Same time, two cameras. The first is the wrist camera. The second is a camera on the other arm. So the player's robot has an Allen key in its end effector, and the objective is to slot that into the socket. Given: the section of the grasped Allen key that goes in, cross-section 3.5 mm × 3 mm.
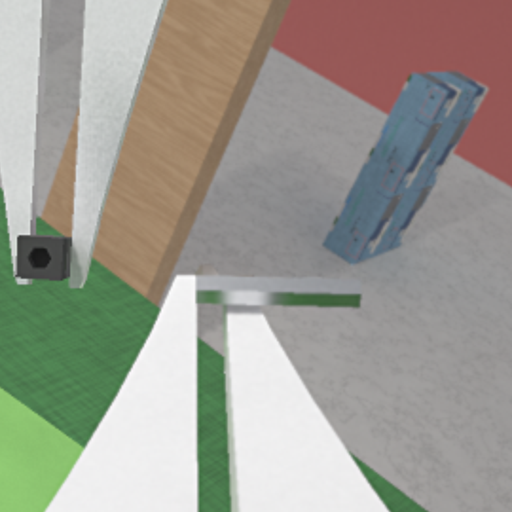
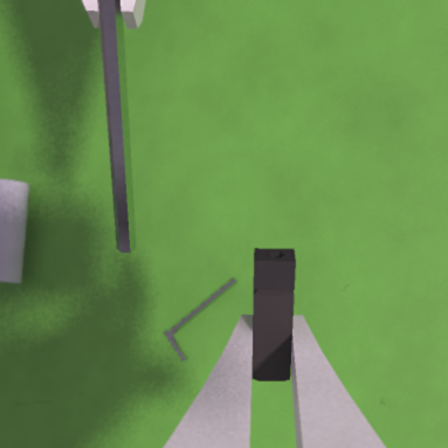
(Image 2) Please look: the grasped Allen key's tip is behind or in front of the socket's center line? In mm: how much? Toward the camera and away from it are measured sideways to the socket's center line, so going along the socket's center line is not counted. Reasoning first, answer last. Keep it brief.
Tip at [126, 250], socket at [274, 254]
Gap along the axis ≈ 0.2 mm
Pushed straight in, it lands at [126, 251]
Its miss has a component of 6.3 px away from the viewer
Scale that way ≈ 1.91 px/mm
Offset = 6.3 / 1.91 = 3.3 mm
=> Behind, 3.3 mm
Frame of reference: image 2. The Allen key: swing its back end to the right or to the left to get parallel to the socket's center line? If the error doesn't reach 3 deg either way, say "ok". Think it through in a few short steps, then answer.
Tip at [126, 250]
30 mm back along its center line: [114, 59]
If it were straight, that would be at [110, 59]
The difference has a component of 4.1 px to the right
At about 6.69 px/mm, that's 4.1 / 6.69 = 0.6 mm
Its back end leans asin(0.6 / 30) = 1° that way, so its tip points to the left
=> ok
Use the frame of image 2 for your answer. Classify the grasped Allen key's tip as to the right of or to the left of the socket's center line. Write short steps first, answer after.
Tip at [126, 250], socket at [274, 254]
Gap along the axis ≈ 0.2 mm
Pushed straight in, it lands at [126, 251]
Its miss has a component of 147.6 px to the left
Scale that way ≈ 5.8 px/mm
Offset = 147.6 / 5.8 = 25.4 mm
=> Left
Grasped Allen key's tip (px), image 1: [206, 274]
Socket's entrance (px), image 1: [39, 258]
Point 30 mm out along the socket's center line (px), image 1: [7, 265]
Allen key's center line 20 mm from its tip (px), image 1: [207, 279]
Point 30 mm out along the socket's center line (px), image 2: [280, 61]
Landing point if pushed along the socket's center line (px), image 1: [205, 274]
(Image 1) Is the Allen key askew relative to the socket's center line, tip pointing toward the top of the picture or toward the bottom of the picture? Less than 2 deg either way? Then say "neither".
neither
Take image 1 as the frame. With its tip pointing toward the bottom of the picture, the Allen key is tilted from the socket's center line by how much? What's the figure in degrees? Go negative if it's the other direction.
0
